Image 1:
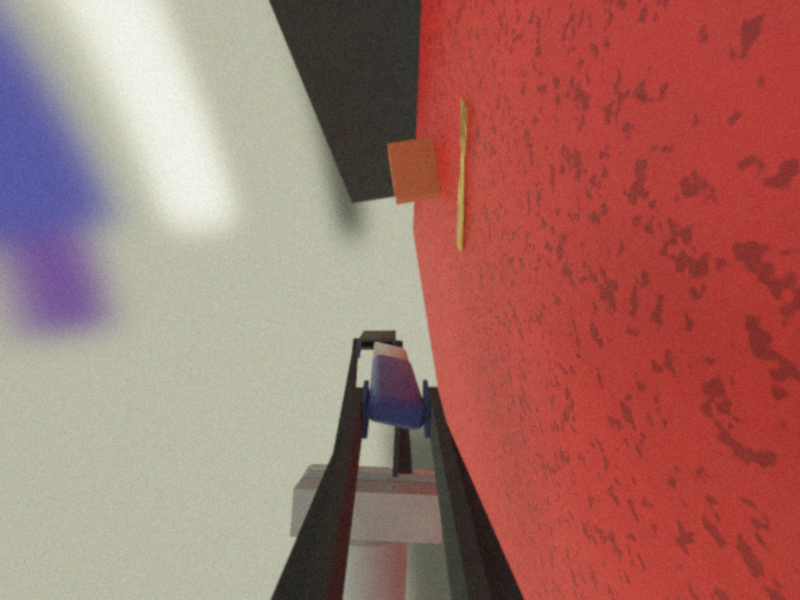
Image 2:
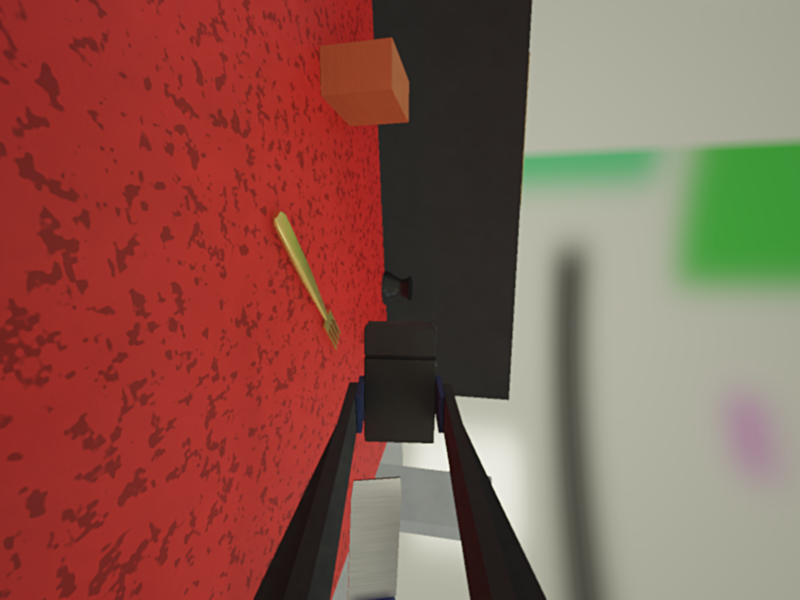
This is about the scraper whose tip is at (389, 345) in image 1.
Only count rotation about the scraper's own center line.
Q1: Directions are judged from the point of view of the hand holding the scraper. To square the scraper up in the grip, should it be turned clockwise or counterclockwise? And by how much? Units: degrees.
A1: 14 deg counterclockwise

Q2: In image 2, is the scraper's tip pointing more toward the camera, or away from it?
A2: toward
